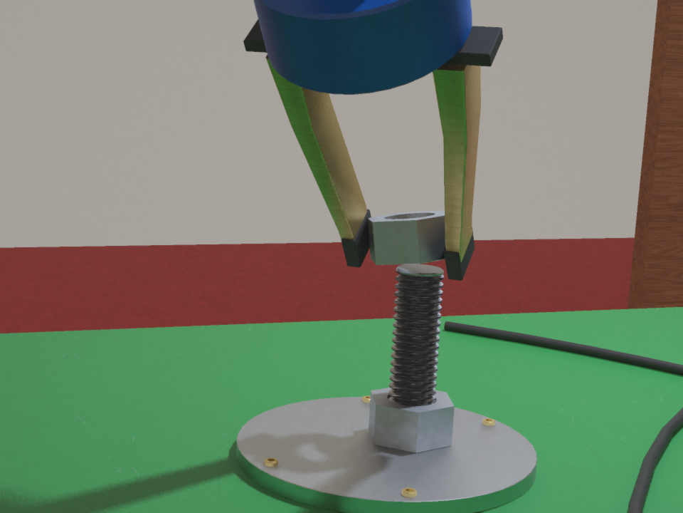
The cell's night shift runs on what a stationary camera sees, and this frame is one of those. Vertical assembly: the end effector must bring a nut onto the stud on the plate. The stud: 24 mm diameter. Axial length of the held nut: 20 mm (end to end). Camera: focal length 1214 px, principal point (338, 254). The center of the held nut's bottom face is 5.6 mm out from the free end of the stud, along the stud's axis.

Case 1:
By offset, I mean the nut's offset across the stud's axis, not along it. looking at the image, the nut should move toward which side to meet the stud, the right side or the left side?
the right side
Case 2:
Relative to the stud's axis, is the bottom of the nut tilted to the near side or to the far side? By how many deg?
3° to the near side
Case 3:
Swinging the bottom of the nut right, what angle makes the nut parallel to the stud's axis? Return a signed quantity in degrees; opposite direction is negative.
-8
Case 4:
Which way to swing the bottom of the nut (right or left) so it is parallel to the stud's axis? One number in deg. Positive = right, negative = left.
-8
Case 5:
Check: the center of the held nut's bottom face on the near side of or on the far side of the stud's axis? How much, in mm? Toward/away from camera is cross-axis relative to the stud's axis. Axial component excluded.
Can't tell exactly from this view: probably between 13.0 mm to the near side and 2.0 mm to the near side. I'd look again from closer, or from another side.
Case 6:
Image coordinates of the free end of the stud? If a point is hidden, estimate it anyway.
(420, 268)
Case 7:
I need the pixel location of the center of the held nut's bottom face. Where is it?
(413, 258)
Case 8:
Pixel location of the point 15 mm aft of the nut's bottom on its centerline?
(410, 227)
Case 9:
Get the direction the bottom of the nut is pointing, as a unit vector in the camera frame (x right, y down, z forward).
[0.09, 0.99, 0.12]
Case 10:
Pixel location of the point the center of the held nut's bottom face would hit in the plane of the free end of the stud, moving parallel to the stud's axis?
(412, 269)
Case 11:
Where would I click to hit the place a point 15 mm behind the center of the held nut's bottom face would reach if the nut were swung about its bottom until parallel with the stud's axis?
(414, 227)
